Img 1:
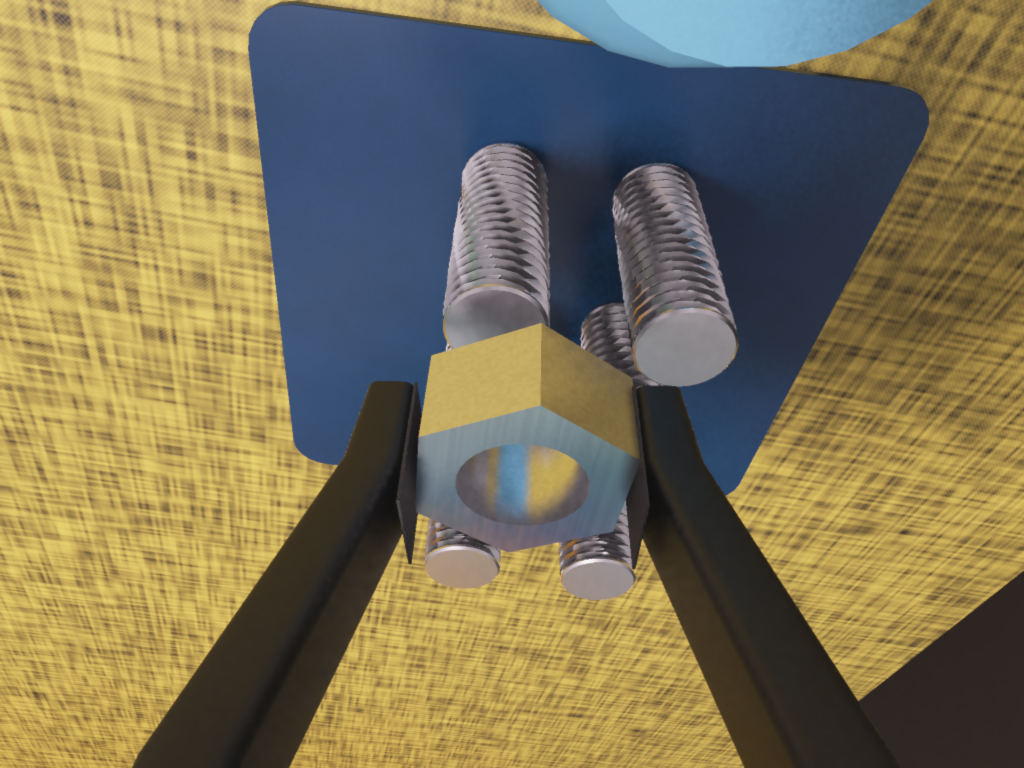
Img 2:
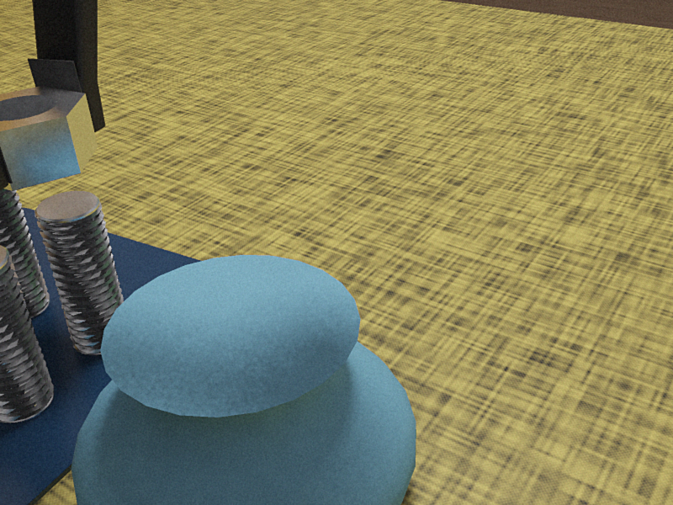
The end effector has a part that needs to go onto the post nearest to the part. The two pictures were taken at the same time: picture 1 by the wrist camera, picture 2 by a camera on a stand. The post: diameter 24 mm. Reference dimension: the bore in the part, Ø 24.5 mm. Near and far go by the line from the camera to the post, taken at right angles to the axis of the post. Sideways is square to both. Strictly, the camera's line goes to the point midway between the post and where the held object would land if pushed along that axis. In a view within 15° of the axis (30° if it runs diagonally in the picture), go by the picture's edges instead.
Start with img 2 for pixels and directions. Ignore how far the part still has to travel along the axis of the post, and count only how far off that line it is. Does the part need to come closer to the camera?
No.
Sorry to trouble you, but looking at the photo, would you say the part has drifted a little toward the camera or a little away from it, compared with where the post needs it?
toward
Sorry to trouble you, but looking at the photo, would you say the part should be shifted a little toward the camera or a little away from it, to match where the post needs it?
away
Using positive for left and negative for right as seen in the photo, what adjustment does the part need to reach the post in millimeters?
-7 mm
